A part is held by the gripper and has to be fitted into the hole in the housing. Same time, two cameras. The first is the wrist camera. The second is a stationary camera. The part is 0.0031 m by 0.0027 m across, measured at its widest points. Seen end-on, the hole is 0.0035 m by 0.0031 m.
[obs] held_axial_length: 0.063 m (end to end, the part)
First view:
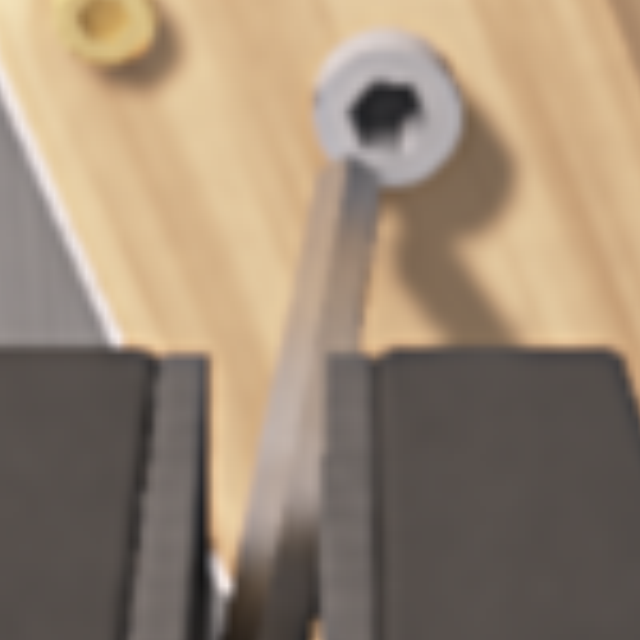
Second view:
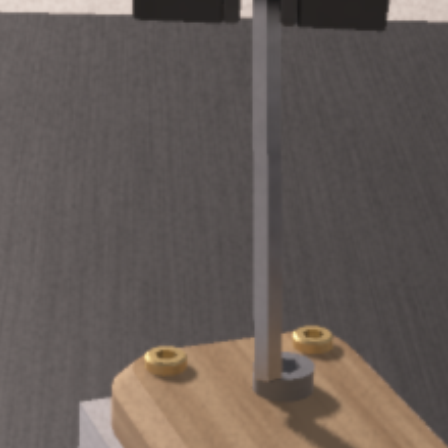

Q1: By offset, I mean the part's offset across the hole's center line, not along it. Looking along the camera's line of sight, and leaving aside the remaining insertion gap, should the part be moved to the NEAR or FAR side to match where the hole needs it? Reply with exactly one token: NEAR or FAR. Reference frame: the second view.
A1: FAR
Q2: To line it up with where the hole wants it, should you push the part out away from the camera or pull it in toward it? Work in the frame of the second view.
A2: Push out
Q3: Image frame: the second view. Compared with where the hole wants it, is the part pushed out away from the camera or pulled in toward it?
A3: Pulled in
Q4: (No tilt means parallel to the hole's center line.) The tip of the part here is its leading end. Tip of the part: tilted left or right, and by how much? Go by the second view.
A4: Right by 3°
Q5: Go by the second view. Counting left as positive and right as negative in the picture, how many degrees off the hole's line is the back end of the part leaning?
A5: 3°
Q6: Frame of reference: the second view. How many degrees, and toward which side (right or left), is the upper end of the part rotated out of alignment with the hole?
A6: 3° to the left
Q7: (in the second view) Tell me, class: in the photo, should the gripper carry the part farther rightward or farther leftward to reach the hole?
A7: It should carry it farther rightward.
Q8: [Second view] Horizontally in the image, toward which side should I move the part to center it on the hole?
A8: The right.
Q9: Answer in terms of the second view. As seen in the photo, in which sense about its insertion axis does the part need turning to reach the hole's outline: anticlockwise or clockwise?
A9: anticlockwise
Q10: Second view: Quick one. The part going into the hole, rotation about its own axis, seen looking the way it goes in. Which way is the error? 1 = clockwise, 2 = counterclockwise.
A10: 1
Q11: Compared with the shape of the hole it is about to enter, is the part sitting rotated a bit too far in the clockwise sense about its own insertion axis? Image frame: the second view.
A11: Yes
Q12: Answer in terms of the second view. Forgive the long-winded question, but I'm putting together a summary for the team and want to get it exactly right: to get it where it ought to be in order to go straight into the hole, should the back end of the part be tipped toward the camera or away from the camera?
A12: Toward
